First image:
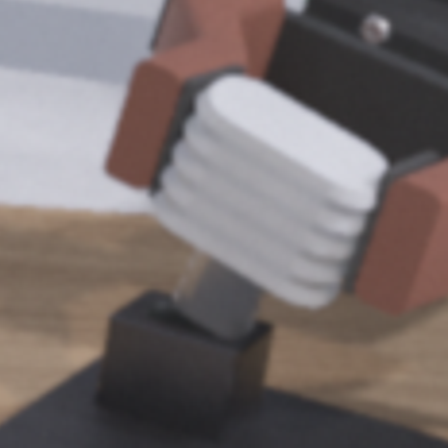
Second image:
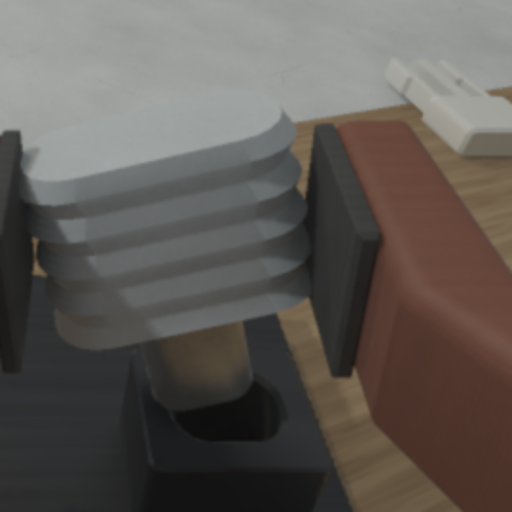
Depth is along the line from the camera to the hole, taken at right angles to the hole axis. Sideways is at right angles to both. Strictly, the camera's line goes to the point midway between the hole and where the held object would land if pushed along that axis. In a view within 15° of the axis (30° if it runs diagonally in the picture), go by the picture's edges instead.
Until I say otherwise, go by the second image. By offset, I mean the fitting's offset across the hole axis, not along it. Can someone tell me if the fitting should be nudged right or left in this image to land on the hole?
It should be nudged right.
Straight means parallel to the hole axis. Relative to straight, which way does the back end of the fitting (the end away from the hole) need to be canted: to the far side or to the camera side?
Camera side
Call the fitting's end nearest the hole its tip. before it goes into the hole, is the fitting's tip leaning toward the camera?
yes
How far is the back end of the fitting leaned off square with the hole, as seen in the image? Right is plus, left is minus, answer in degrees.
-20°
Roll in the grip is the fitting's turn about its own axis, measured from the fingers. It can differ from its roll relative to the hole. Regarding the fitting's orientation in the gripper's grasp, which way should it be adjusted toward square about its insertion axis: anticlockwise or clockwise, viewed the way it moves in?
Clockwise
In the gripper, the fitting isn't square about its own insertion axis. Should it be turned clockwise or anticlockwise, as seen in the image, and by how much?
clockwise, 7°
